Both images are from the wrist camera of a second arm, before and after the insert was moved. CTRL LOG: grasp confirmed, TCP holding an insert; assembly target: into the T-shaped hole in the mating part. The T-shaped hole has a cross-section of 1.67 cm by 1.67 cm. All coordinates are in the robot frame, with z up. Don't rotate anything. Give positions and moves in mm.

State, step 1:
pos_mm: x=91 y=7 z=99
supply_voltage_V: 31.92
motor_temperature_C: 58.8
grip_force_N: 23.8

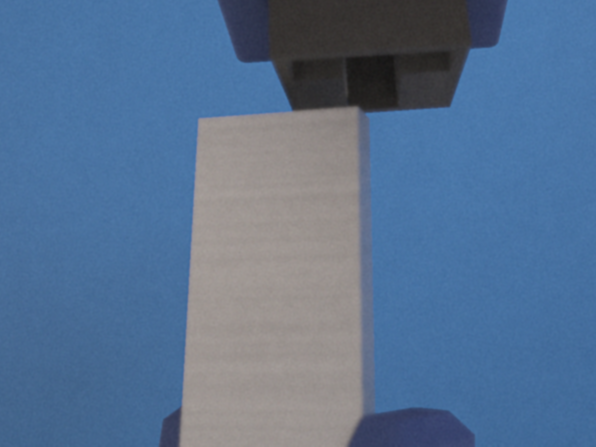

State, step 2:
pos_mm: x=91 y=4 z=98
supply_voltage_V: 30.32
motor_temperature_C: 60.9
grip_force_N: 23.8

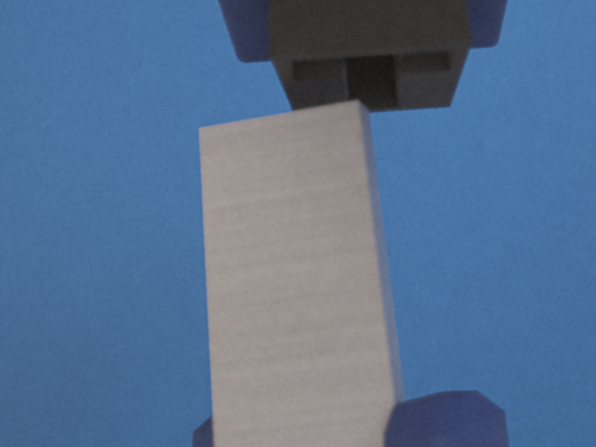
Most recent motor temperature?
60.9 C
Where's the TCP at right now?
x=91 y=4 z=98
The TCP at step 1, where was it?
x=91 y=7 z=99
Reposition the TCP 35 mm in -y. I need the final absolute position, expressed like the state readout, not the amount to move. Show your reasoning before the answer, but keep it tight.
Now at x=91 y=4 z=98
Move by x=0 y=-35 z=0
x: 91 + 0 = 91
y: 4 - 35 = -31
z: 98 + 0 = 98
Final answer: x=91 y=-31 z=98
